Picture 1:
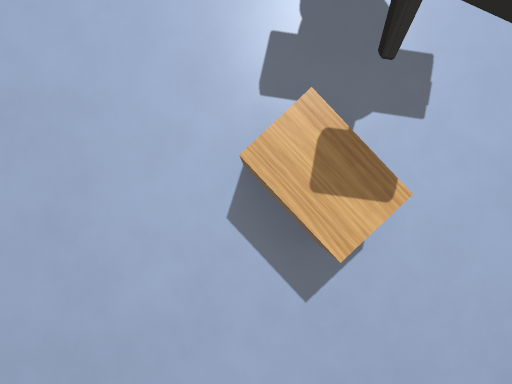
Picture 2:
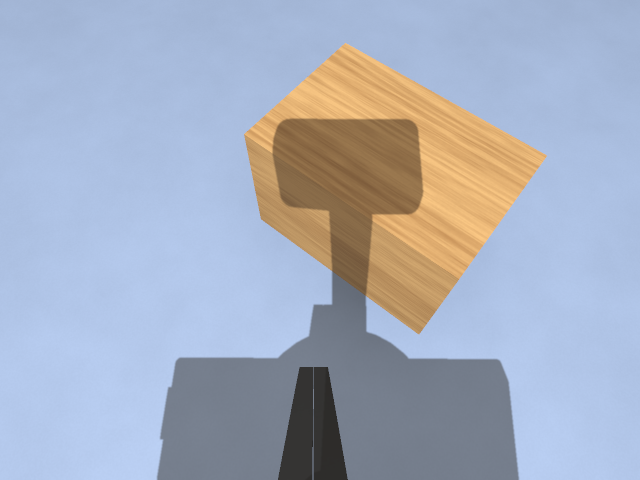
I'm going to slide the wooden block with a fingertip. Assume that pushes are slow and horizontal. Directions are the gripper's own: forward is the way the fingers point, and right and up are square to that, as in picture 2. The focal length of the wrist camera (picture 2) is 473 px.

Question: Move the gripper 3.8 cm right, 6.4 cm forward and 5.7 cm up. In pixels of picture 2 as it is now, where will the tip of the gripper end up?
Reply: [413, 154]

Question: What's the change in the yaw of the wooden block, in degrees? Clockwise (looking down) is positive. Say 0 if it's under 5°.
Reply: -23

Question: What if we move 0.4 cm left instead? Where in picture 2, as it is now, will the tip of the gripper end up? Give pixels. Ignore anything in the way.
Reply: [301, 380]

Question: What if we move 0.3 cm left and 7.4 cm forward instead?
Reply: [307, 276]
